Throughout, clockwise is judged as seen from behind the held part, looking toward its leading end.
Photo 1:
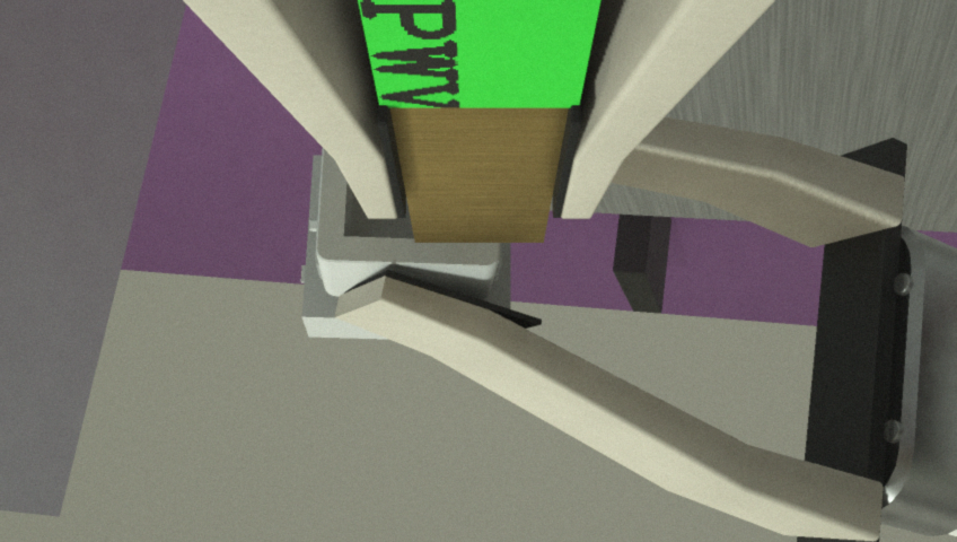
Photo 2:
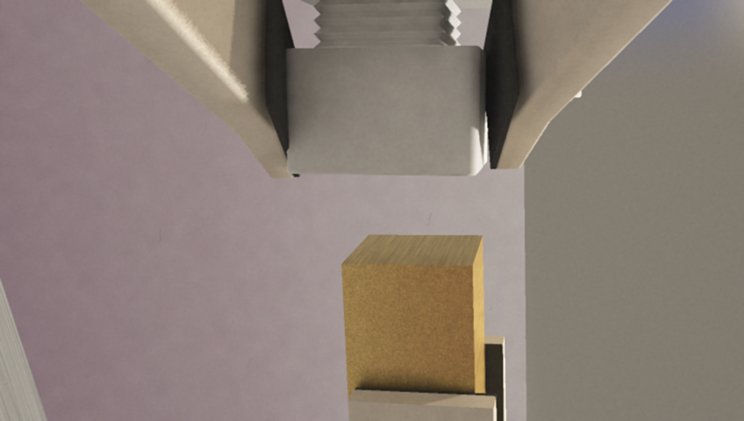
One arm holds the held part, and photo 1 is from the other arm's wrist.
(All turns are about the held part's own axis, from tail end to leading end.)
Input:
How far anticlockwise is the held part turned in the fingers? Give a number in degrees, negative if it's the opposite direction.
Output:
-9.6

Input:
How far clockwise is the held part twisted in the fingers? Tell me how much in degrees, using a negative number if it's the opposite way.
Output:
+9.6
